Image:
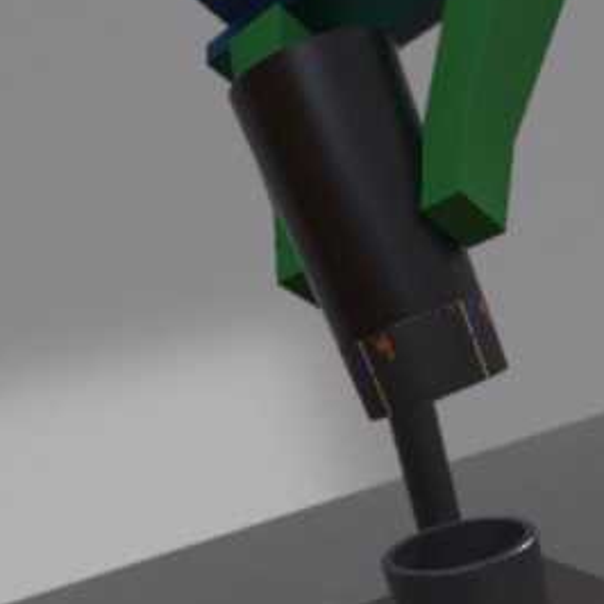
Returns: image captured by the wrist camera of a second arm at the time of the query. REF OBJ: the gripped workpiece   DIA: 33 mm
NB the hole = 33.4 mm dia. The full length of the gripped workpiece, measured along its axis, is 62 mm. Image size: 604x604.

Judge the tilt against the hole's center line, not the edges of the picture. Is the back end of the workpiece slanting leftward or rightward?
It slants leftward.
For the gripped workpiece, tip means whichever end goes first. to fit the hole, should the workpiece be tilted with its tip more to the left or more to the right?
left
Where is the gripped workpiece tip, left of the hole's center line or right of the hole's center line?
right
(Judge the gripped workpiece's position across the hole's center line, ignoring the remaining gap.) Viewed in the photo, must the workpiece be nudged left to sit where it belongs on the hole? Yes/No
Yes
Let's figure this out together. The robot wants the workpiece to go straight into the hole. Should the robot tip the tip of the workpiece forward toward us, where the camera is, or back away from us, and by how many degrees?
Back away from us, 5 degrees.
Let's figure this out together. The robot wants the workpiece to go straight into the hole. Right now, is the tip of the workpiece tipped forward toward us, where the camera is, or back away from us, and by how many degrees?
Forward toward us, 5 degrees.
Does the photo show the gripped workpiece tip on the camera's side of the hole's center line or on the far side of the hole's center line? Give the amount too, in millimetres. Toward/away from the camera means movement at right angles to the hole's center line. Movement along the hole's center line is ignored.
2.2 mm to the camera's side
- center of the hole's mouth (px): (458, 543)
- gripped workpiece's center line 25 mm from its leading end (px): (391, 273)
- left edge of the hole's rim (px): (391, 558)
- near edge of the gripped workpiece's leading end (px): (440, 399)
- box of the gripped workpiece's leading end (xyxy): [370, 367, 509, 422]
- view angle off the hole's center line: 72 deg
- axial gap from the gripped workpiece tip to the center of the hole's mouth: 34.5 mm
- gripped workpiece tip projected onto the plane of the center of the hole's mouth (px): (474, 542)
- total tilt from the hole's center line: 10 deg
